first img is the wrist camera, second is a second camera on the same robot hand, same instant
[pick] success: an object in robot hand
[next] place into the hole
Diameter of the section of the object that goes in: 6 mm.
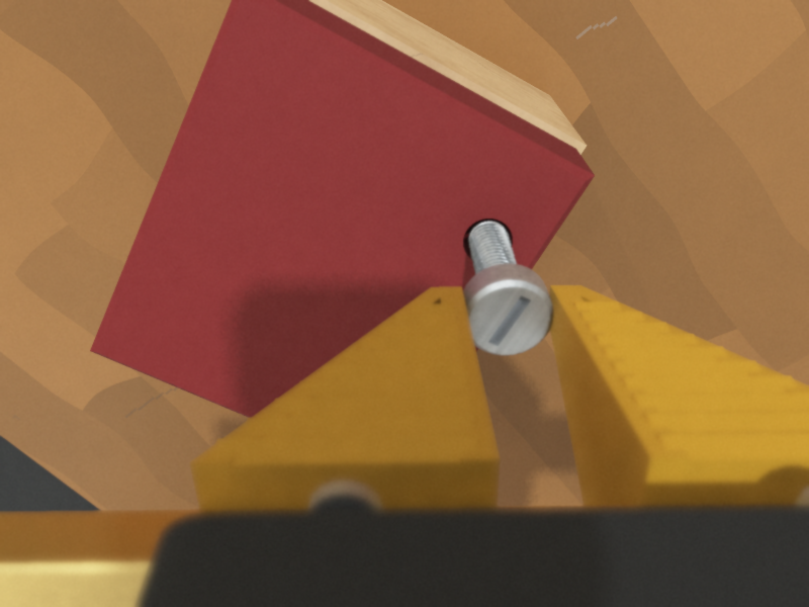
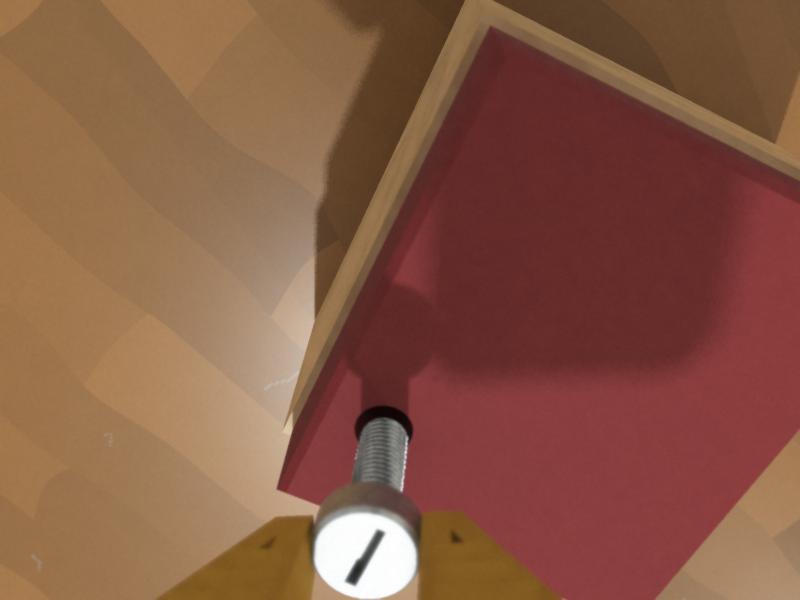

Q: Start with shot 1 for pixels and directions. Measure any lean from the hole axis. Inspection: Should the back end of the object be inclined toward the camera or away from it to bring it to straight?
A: The back end should be inclined 5.0° toward the camera.

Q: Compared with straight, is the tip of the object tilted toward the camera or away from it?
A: The tip is tilted 5.0° toward the camera.

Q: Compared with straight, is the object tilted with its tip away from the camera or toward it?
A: It's tilted with its tip toward the camera.

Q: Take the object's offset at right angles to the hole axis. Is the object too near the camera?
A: Yes

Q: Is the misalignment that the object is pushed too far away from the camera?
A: No

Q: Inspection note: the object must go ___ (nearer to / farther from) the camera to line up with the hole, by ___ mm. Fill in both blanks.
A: Farther from, 1 mm
